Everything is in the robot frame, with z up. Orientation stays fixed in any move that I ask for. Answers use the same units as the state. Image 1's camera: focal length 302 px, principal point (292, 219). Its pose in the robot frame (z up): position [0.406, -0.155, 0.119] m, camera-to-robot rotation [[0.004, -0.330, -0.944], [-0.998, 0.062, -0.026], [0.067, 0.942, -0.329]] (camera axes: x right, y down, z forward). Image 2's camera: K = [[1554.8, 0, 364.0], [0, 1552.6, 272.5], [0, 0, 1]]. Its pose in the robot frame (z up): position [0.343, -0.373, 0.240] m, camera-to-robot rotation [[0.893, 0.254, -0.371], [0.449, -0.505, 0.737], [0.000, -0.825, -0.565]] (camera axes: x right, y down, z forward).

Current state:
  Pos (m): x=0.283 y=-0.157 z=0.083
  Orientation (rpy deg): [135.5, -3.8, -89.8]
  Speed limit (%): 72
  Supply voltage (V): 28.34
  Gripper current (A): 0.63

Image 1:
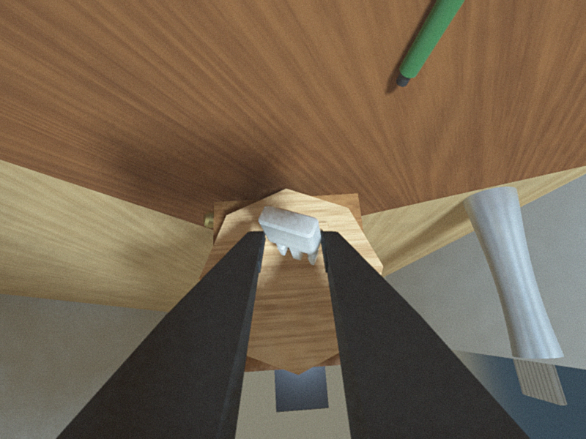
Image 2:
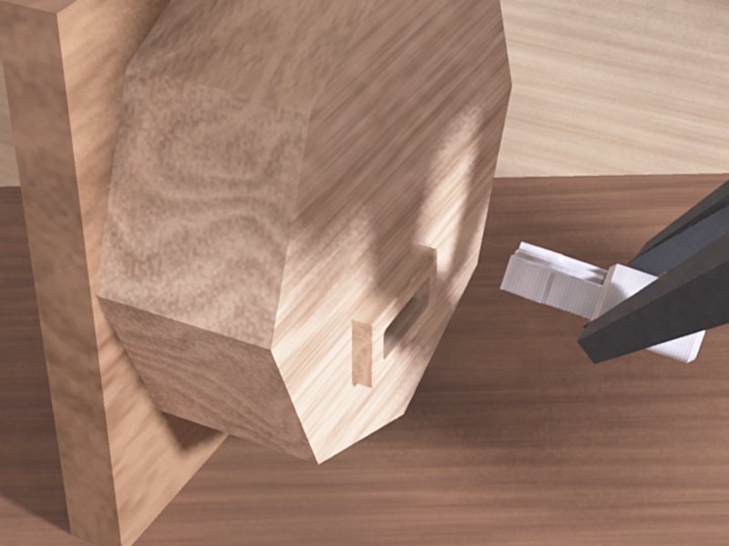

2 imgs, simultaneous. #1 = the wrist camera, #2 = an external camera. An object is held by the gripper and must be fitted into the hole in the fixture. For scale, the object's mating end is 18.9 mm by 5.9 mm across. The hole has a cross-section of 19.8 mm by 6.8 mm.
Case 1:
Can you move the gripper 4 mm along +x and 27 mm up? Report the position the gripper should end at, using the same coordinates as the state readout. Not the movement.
x=0.287 y=-0.157 z=0.110

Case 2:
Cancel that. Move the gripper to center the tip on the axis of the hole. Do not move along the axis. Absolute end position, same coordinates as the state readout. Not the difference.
x=0.283 y=-0.162 z=0.069
